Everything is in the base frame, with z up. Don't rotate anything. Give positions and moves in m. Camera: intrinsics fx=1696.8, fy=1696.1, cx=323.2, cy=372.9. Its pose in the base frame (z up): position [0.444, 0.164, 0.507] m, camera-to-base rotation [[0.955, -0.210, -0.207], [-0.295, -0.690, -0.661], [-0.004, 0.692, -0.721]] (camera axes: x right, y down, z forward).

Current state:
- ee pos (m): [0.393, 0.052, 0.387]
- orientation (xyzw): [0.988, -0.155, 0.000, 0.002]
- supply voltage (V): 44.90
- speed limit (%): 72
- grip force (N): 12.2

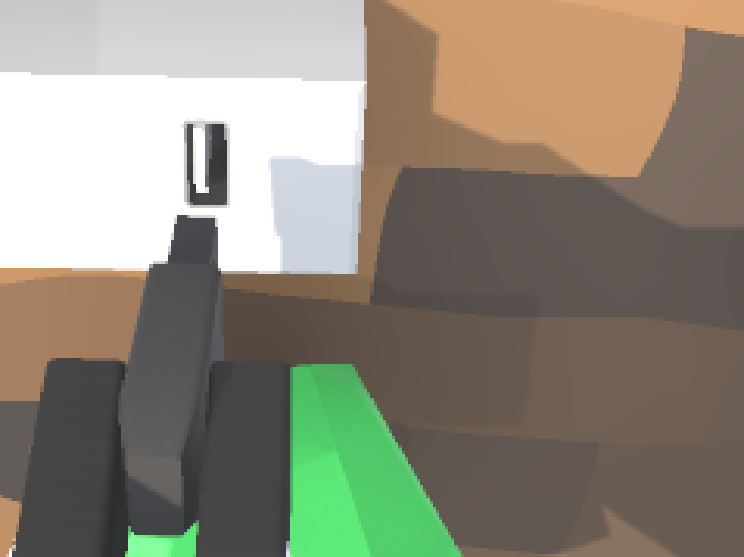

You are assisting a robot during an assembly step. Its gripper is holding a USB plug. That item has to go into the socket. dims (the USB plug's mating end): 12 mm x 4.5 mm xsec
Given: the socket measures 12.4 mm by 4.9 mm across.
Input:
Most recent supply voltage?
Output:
44.90 V
